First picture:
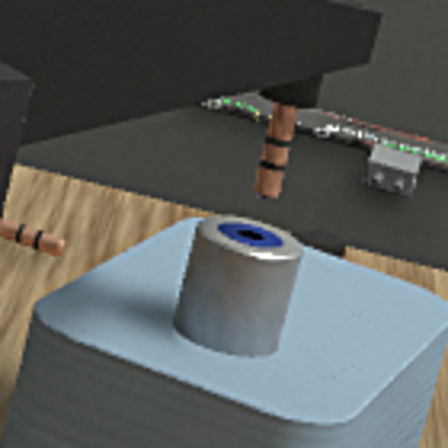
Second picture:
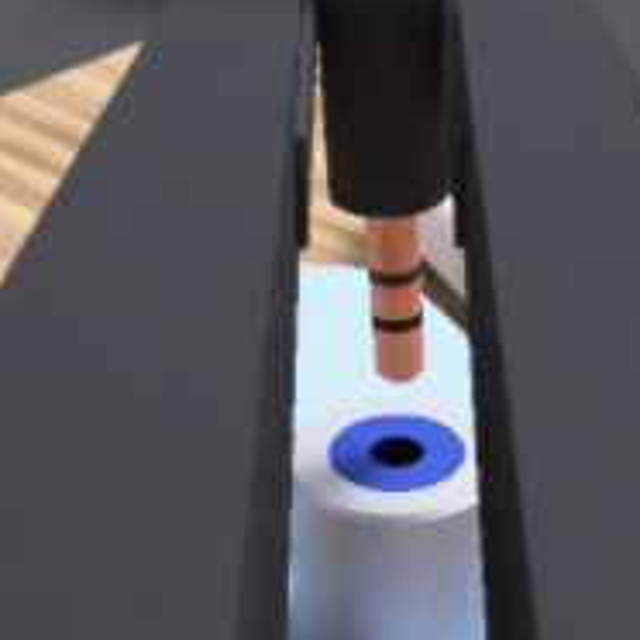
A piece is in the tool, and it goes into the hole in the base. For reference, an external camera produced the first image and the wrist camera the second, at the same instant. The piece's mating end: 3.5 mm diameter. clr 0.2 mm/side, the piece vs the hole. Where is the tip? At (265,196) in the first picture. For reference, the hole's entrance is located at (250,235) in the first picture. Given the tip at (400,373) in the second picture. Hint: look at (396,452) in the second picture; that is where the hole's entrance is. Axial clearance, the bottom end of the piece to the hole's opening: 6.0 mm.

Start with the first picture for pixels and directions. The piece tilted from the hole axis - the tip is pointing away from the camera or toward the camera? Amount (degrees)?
toward, 2°

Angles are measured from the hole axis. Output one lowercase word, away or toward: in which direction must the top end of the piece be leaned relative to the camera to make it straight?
toward

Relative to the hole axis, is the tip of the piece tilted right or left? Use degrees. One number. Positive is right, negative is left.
1

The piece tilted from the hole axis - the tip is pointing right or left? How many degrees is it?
right, 1°

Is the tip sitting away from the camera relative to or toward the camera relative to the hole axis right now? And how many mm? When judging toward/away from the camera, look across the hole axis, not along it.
away, 0.1 mm

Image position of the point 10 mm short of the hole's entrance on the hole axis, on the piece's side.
(267,168)

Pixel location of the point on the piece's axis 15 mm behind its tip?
(289,93)

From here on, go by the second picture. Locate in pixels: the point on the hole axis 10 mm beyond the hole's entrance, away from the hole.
(394,326)

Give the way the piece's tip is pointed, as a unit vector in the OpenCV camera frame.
[0.05, 0.92, 0.38]

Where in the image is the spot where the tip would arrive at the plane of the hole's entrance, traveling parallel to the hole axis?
(401,448)

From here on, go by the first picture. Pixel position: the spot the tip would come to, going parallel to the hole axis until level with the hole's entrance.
(254,236)

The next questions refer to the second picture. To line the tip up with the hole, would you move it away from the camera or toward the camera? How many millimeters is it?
toward, 0.5 mm

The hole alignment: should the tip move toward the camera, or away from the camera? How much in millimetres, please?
toward, 0.5 mm
